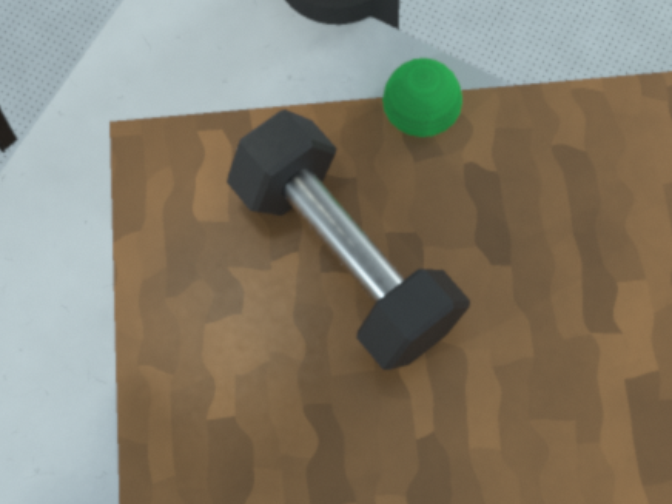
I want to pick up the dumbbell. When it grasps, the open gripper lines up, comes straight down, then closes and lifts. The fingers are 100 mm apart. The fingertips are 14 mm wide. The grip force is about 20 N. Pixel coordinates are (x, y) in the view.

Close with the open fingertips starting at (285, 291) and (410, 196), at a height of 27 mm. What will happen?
It's held firmly, and lifts cleanly.
